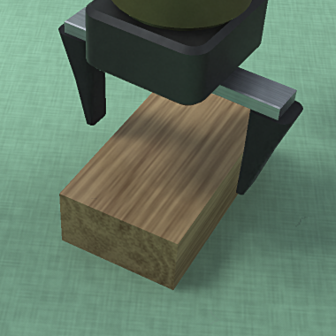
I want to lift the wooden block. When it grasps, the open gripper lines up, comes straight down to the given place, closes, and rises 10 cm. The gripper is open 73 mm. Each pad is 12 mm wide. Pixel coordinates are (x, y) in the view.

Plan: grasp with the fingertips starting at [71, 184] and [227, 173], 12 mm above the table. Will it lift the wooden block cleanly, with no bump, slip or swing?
No.
